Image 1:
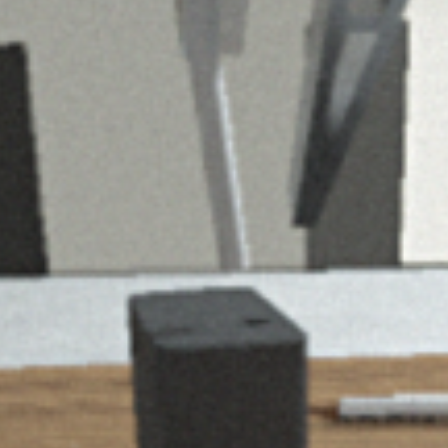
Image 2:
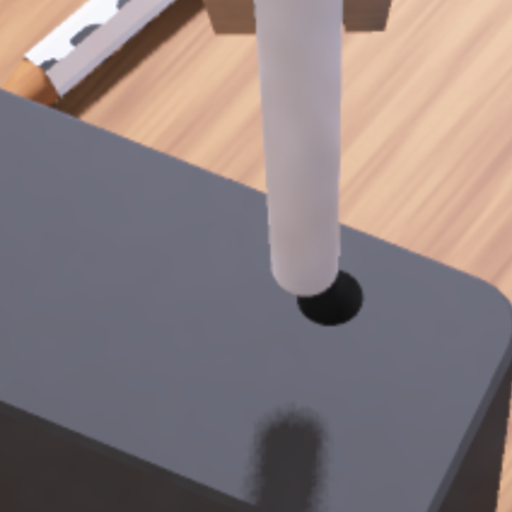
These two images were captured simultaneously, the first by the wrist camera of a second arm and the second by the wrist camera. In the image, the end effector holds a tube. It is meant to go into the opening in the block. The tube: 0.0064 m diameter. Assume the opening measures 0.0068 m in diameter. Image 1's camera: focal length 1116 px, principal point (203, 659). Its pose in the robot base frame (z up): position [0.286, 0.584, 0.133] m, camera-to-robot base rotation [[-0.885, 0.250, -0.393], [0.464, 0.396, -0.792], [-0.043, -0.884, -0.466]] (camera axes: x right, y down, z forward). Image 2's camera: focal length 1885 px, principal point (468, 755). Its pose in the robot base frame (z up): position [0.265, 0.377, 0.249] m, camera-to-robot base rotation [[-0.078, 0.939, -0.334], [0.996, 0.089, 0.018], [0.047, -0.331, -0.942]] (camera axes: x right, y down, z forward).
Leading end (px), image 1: (234, 268)
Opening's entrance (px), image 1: (255, 321)
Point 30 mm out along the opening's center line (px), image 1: (252, 175)
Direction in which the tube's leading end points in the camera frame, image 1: [0.16, 0.82, 0.55]
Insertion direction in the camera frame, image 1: [0.04, 0.88, 0.47]
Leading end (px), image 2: (304, 264)
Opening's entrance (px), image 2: (329, 297)
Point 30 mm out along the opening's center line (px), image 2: (322, 102)
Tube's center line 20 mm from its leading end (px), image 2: (302, 162)
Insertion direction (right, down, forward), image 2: [-0.05, 0.33, 0.94]
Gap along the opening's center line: 11.6 mm
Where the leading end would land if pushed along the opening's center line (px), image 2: (308, 330)
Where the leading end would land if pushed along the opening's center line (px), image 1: (235, 323)
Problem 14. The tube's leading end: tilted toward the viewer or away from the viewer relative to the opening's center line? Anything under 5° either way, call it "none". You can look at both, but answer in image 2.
Away
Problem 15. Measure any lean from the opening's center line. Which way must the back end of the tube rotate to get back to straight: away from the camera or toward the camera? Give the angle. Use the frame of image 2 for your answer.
Away from the camera, 9°
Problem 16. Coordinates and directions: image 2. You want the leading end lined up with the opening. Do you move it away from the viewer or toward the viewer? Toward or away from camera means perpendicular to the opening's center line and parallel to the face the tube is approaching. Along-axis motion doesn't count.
Away
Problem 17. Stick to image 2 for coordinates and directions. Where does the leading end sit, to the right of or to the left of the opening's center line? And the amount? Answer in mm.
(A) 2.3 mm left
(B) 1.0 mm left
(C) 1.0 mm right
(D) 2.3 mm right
A
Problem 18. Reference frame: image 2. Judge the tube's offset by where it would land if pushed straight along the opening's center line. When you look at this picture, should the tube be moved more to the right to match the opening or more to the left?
right
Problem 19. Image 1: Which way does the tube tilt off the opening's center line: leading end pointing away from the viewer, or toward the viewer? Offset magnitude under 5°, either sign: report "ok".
Away
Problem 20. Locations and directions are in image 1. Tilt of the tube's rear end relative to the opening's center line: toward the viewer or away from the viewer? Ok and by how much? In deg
Toward, 7°
